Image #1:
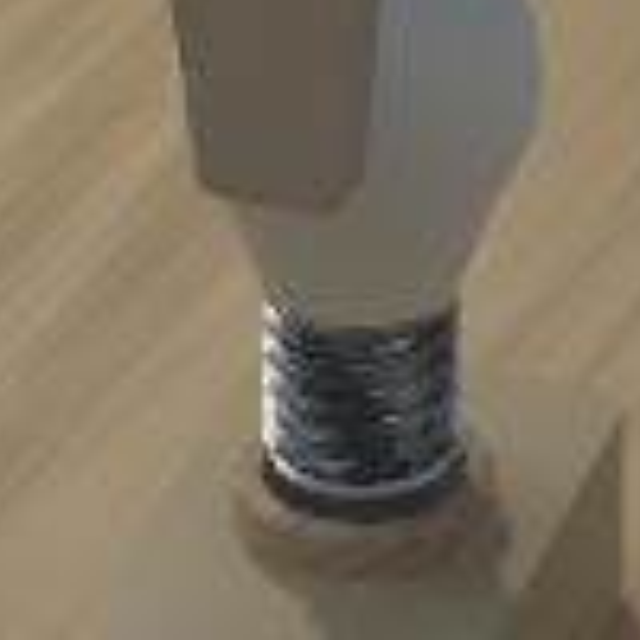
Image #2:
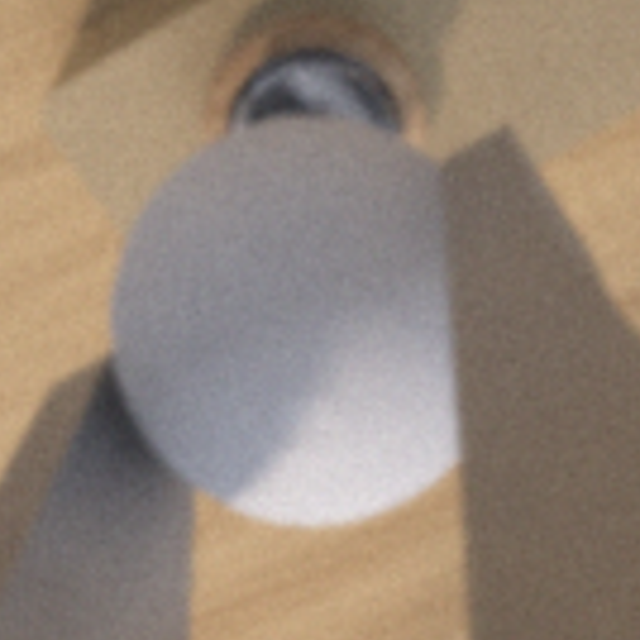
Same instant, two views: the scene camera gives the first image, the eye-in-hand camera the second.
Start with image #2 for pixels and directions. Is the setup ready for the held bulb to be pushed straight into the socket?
Yes. It's lined up and straight, so slide it straight in.
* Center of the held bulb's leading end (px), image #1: (362,451)
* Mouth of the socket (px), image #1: (364,466)
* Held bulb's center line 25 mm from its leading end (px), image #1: (360,191)
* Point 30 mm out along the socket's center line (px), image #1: (361,156)
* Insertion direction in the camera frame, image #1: [0.00, 0.94, 0.35]
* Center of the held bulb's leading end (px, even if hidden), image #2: (316,136)
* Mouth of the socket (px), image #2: (314,131)
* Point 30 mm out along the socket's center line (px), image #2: (310,266)
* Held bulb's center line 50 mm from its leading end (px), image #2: (306,413)
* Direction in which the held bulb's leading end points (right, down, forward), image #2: [0.03, -0.29, 0.96]
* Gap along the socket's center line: 0.2 cm
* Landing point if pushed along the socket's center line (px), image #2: (317,130)
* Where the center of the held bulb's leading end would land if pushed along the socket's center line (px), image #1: (362,467)
